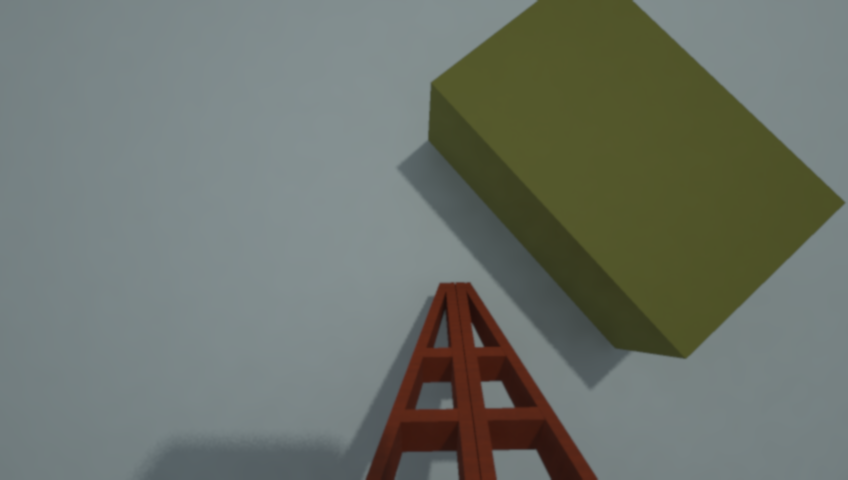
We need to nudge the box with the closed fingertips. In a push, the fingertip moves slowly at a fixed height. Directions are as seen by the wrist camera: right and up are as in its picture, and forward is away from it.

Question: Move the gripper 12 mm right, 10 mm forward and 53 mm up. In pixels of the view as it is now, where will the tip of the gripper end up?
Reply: (491, 112)

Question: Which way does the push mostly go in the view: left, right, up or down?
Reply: up

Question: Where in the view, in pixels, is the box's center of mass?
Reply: (603, 166)

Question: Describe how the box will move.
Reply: It slides, and turns clockwise by about 25° (seen from above).
